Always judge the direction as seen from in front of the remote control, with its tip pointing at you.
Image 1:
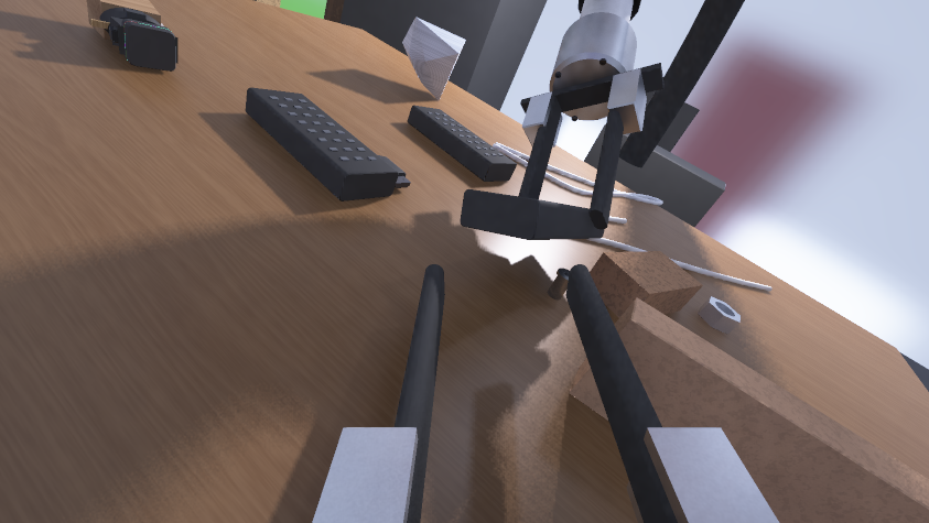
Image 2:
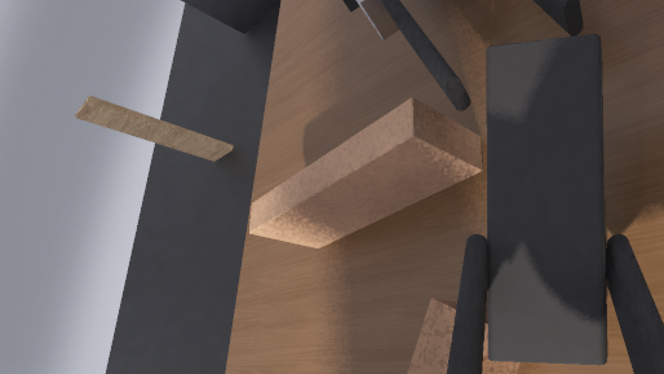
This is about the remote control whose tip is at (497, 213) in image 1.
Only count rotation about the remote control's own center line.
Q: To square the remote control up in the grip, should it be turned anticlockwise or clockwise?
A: anticlockwise
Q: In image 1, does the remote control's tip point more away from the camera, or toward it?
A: toward
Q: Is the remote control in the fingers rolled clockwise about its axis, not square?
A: yes
